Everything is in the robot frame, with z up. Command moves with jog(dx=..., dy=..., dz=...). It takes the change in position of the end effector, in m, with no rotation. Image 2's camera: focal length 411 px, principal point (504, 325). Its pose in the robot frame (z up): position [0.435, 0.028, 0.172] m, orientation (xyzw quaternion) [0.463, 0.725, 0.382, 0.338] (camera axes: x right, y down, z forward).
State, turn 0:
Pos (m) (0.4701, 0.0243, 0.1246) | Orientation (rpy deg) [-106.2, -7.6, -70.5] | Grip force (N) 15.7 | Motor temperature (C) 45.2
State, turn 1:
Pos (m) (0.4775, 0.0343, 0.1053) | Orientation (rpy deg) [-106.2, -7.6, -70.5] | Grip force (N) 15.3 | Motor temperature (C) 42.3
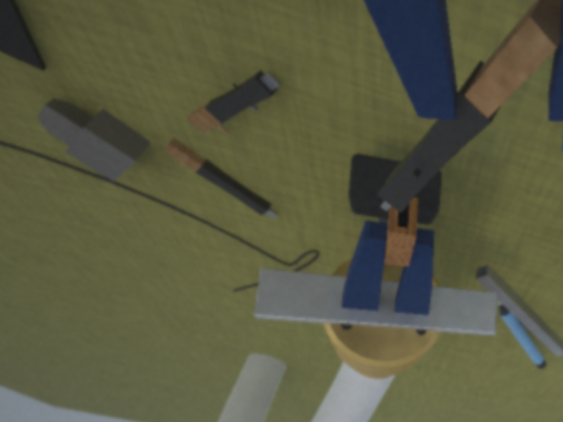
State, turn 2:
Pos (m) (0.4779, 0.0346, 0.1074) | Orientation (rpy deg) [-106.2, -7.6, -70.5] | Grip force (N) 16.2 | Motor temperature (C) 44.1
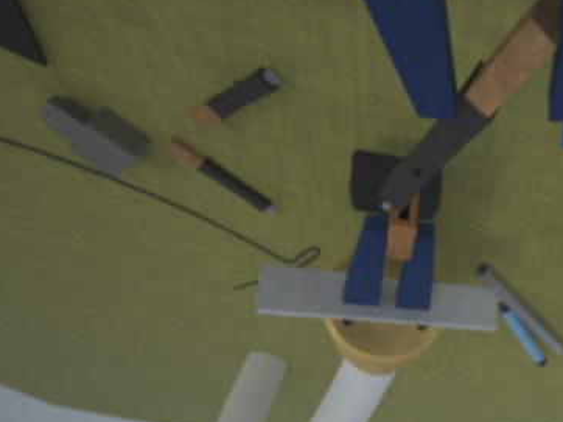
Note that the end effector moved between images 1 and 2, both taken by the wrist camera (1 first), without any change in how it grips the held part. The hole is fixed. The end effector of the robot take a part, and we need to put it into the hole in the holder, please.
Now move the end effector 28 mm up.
jog(dx=0.0000, dy=0.0000, dz=0.0280)
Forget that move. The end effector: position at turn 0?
(0.4701, 0.0243, 0.1246)
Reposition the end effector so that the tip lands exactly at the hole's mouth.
jog(dx=0.0024, dy=0.0039, dz=-0.0017)
